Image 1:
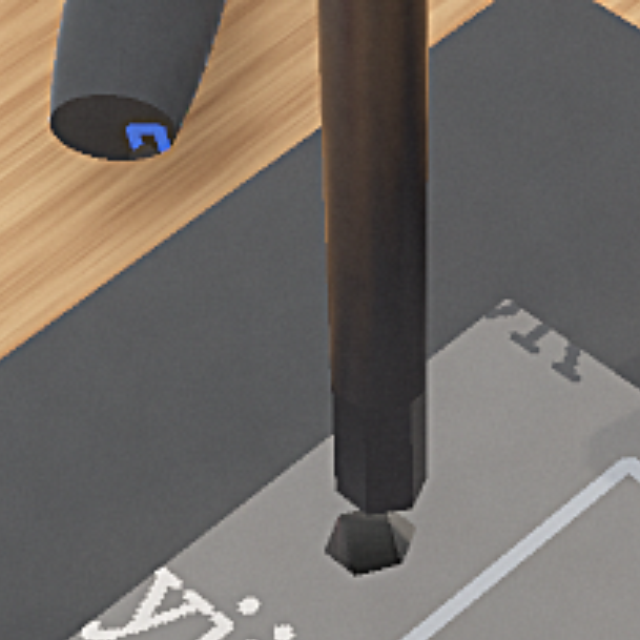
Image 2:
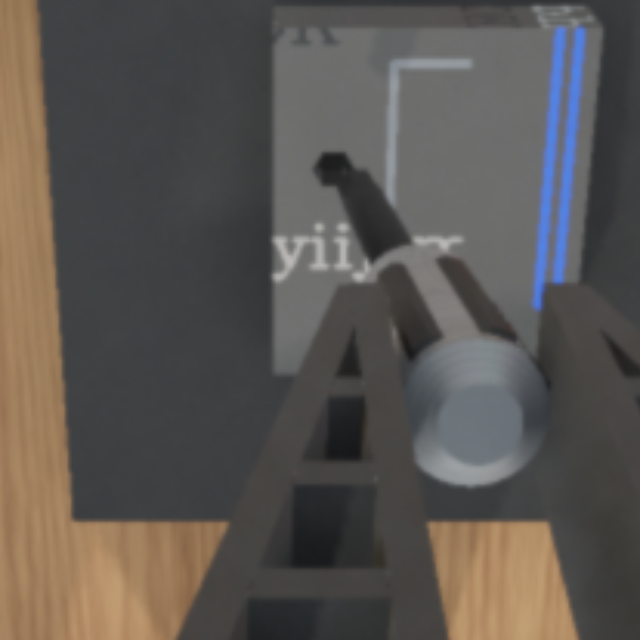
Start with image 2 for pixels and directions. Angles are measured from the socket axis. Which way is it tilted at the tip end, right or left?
left

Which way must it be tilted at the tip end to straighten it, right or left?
right

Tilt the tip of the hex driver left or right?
Right

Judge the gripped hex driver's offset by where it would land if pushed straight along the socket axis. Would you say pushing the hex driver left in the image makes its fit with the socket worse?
No

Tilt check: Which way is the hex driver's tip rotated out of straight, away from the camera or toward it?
The tip is rotated 10° away from the camera.

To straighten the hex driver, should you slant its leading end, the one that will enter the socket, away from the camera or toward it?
toward

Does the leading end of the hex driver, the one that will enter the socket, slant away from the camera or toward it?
away
